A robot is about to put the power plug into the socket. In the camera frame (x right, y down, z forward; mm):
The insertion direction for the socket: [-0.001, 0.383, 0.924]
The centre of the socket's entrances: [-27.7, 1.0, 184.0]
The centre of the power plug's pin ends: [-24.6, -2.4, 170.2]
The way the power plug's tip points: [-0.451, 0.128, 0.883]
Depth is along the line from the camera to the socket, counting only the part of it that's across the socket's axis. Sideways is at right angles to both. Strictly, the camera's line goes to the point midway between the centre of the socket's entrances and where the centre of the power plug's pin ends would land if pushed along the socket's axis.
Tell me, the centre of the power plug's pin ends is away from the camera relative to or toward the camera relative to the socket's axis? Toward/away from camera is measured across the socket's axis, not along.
Toward
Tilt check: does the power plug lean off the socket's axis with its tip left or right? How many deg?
Left, 20.0 degrees
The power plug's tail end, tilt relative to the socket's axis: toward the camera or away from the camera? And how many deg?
Toward, 22.9 degrees
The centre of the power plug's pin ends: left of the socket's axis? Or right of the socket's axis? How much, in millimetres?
Right, 2 mm
